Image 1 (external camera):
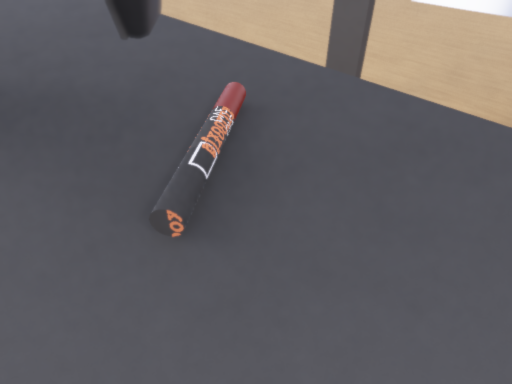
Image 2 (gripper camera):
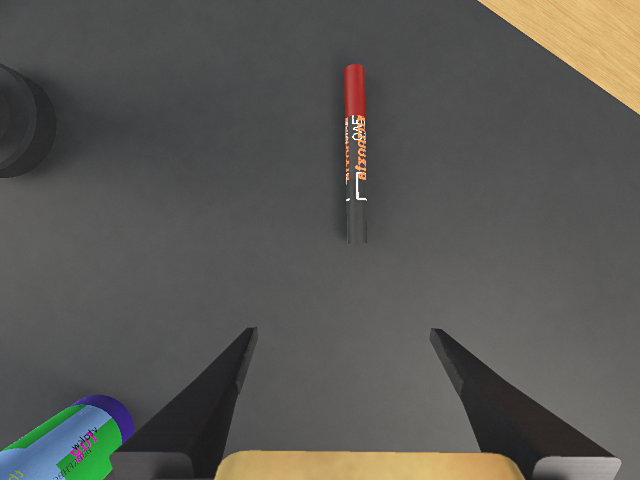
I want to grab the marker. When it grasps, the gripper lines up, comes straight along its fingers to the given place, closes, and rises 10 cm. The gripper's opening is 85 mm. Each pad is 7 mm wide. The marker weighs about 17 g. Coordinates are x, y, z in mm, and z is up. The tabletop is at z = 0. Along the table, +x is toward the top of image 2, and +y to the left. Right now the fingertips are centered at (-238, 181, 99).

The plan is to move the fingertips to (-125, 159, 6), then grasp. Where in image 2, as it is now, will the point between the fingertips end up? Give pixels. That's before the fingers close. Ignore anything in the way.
(362, 157)

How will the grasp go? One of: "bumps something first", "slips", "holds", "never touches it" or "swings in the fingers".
holds
